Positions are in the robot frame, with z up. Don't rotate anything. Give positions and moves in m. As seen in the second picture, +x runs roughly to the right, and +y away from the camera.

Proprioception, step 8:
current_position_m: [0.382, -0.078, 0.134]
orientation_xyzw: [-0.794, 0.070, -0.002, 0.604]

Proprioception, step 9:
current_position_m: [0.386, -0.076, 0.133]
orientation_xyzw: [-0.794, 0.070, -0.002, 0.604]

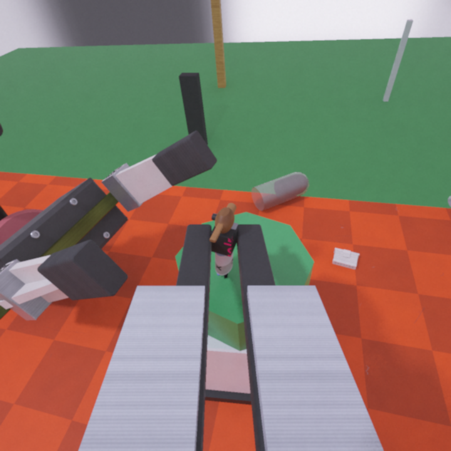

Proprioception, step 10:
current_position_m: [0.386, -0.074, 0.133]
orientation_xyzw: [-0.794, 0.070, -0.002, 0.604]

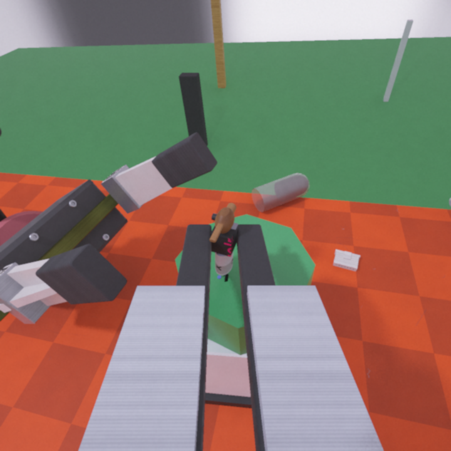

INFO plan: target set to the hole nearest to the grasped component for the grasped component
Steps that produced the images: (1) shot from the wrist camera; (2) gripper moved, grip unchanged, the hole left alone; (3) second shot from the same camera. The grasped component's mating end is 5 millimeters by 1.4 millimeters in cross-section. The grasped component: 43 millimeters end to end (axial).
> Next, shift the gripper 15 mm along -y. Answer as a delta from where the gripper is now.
[0.000, -0.015, 0.000]
